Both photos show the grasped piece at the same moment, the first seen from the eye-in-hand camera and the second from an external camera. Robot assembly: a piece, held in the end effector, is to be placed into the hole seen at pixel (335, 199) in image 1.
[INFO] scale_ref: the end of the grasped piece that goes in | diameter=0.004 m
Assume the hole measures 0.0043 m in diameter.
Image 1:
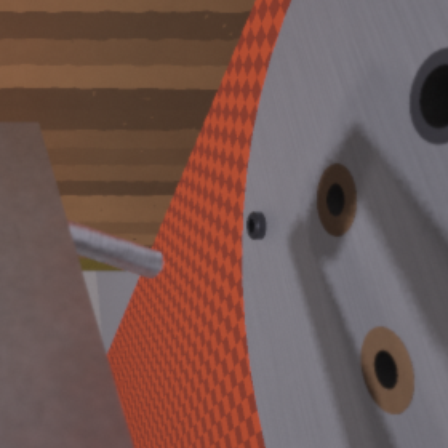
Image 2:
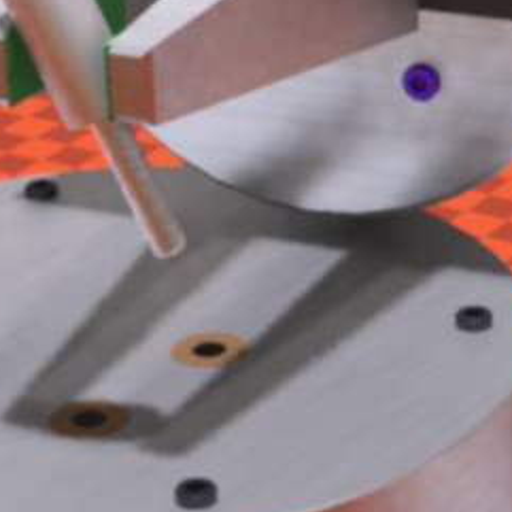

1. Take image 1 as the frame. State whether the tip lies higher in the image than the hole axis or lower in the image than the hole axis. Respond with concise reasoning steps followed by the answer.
Tip at (157, 266), hole at (335, 199)
Gap along the axis ≈ 21.4 mm
Pushed straight in, it lands at (312, 266)
Its miss has a component of 66.7 px down in the image
Scale that way ≈ 7.5 px/mm
Offset = 66.7 / 7.5 = 8.9 mm
Final answer: lower

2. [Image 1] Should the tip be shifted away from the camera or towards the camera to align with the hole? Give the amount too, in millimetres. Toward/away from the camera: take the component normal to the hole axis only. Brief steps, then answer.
Image 1: tip at (157, 266), hole at (335, 199)
Image 2: tip at (173, 251), hole at (89, 419)
Let g be the gap along the axis, d the offset away from image 1's camera, and s the offset downward in image 1
s ≈ 8.9 mm
In image 1 it looks 21.7 mm out along the axis: 0.88 g + 0.48 d - 0.03 s = 21.7
In image 2 it looks 17.7 mm out along the axis: 0.89 g - 0.42 d + 0.16 s = 17.7
Solving: g = 21.4 mm, d = 6.6 mm
Final answer: towards, 6.6 mm

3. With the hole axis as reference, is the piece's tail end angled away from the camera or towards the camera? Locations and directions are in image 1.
towards

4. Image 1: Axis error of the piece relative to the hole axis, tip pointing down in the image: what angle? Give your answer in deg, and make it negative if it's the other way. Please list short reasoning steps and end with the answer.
Tip at (157, 266)
10 mm back along its center line: (94, 244)
If it were straight, that would be at (85, 265)
The difference has a component of 22.0 px up in the image
At about 7.35 px/mm, that's 22.0 / 7.35 = 3.0 mm
Its tail end leans asin(3.0 / 10) = 17° that way, so its tip points down in the image
Final answer: 17
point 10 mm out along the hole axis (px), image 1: (258, 199)
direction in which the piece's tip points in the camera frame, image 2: [0.43, 0.90, 0.11]
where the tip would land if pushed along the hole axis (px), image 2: (182, 423)
